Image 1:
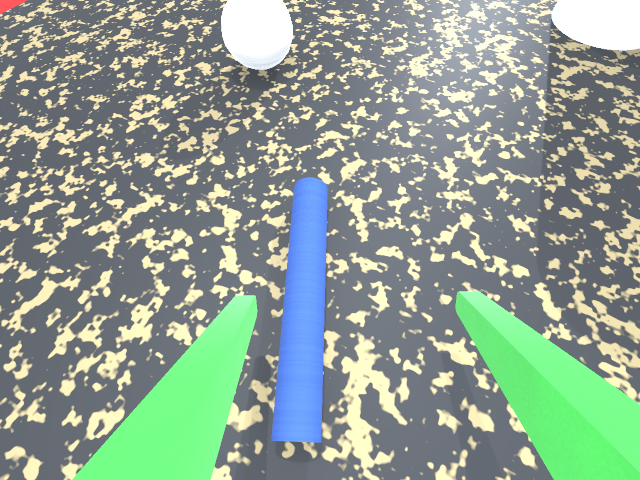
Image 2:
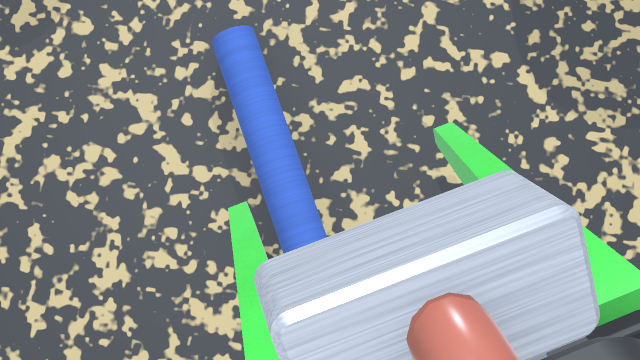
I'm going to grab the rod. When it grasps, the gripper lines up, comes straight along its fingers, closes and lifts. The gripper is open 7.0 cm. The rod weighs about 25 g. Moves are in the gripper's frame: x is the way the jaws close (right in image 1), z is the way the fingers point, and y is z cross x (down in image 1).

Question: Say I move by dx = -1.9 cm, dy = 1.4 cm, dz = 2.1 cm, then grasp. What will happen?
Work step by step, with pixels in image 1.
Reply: Open fingertips: (222, 308) and (388, 305)
Their height above the table: 1.0 cm
Way in: clear.
The fingers overlap it by 1.6 cm from their tips.
Width at the pads: 1.7 cm
Once gripped, the pads press on it head-on.
Weight: about 25 g
Center of mass: (305, 290)
The pads can hold that.
Answer: It's held firmly, and lifts cleanly.

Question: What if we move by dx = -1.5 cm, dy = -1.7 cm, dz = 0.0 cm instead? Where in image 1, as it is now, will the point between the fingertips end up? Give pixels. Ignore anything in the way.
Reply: (312, 259)

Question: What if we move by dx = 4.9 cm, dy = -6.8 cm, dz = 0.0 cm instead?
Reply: (531, 87)
